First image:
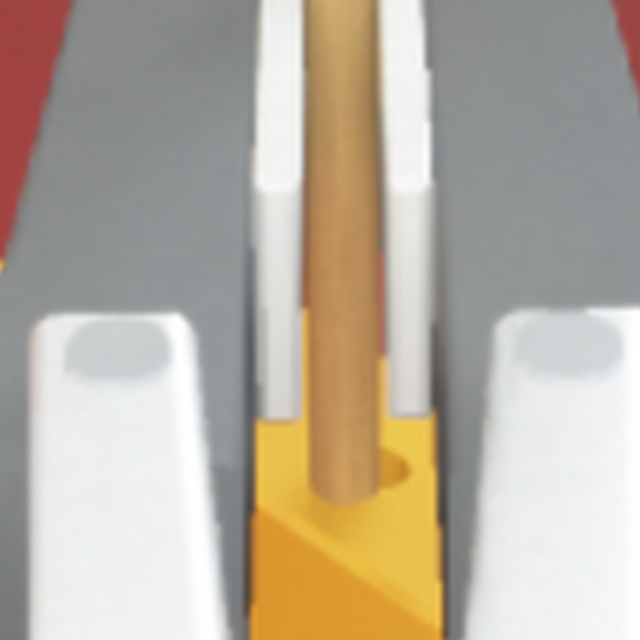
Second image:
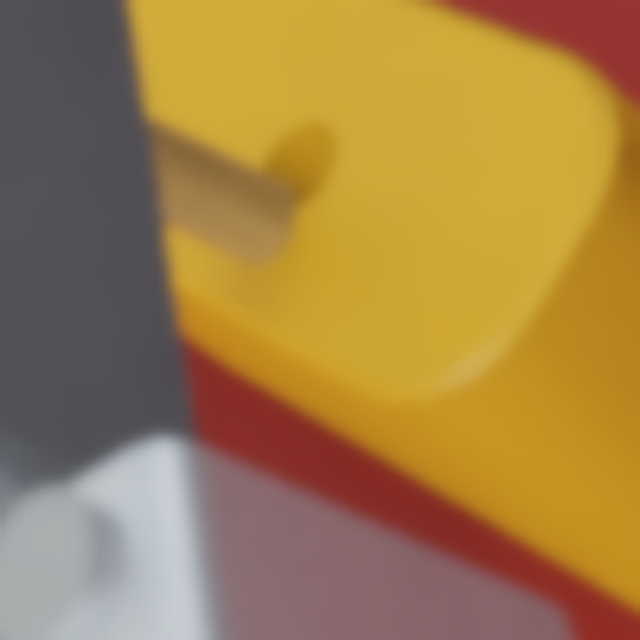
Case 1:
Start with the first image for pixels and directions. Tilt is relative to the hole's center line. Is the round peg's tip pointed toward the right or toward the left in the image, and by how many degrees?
Toward the right, 7°
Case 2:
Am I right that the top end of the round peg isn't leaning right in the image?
Yes
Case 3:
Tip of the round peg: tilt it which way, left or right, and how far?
7° to the left
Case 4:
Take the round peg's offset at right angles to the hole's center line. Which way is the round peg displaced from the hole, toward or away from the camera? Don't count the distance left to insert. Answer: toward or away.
toward
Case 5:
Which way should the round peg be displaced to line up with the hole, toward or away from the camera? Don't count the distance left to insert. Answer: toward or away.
away
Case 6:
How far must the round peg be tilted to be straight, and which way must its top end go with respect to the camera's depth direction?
6 degrees, top end away from the camera
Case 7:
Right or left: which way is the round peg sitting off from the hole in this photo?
left
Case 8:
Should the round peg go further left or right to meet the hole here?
right
